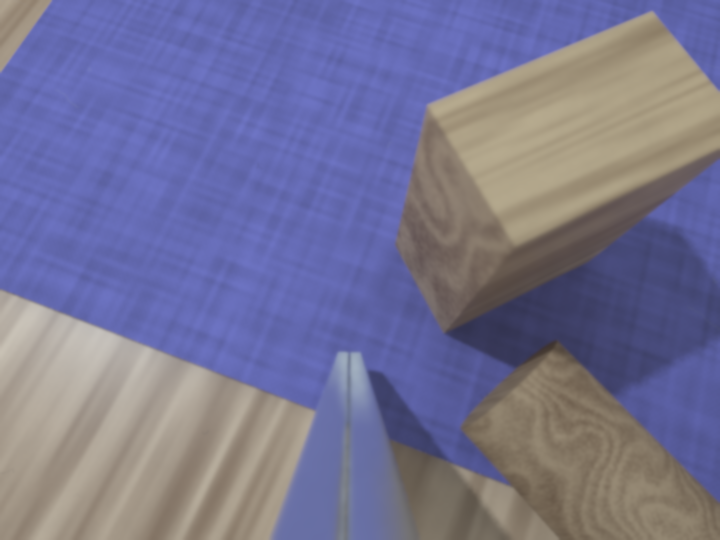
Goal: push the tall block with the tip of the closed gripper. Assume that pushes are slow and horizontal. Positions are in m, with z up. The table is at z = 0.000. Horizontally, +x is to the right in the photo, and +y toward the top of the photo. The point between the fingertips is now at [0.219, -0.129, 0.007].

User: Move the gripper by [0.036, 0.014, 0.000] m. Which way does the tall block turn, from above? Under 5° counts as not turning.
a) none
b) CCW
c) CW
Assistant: b

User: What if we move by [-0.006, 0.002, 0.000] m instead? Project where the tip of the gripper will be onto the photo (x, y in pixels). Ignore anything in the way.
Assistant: [325, 363]

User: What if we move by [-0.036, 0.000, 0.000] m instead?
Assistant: [211, 370]
